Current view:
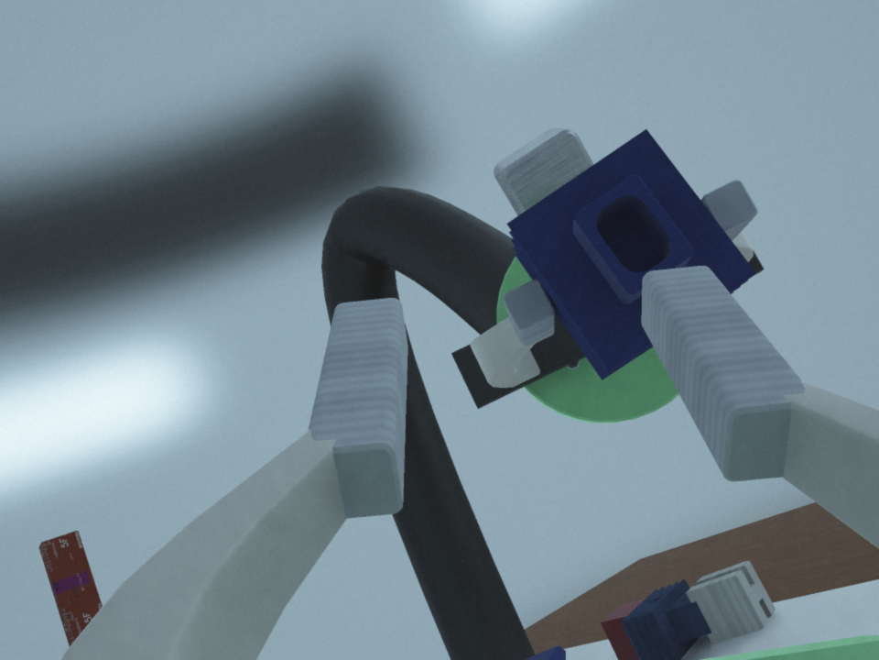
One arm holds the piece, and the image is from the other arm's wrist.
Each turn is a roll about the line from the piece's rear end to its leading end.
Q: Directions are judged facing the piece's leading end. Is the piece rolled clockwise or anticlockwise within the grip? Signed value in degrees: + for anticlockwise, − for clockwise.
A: +7.6
